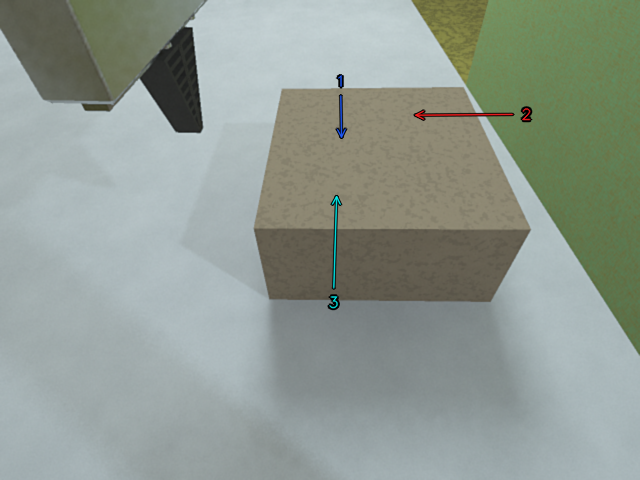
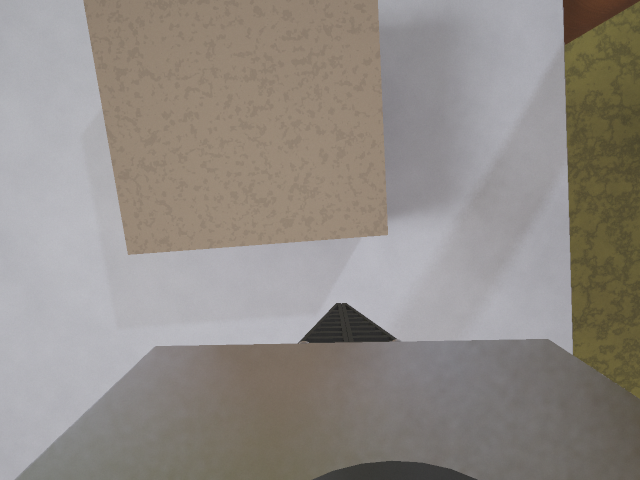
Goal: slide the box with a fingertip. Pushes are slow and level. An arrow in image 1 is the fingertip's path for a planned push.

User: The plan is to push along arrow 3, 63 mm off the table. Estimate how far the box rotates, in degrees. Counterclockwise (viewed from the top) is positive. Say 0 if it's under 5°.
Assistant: -9
